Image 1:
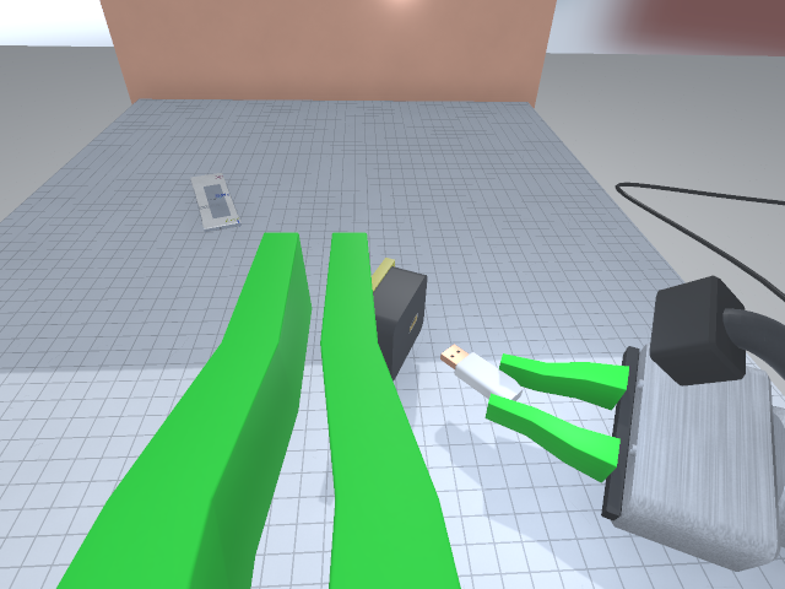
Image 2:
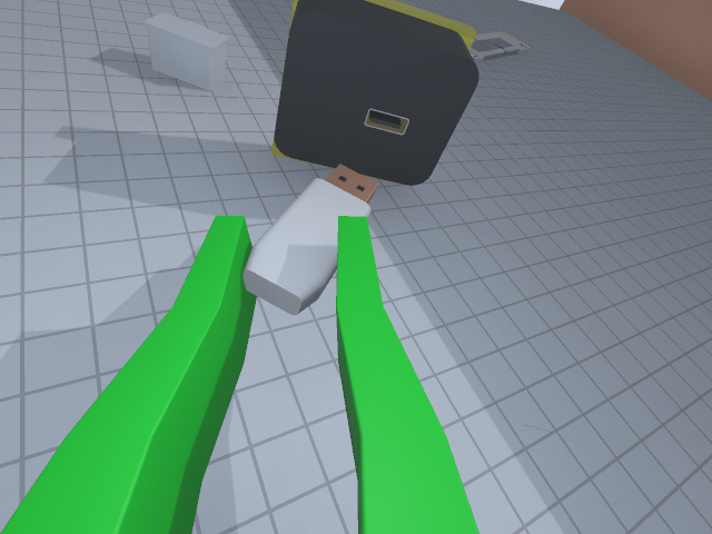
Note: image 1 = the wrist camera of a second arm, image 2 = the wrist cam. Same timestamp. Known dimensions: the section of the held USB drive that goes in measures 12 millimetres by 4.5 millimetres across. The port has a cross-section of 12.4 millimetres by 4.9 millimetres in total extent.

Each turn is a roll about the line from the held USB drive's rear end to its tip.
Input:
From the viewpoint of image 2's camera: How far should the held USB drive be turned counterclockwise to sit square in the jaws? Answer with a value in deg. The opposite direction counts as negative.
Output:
+18.2
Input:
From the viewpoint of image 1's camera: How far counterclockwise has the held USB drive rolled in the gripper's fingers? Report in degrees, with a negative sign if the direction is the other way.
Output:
-18.2
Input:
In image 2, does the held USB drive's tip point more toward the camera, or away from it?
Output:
away
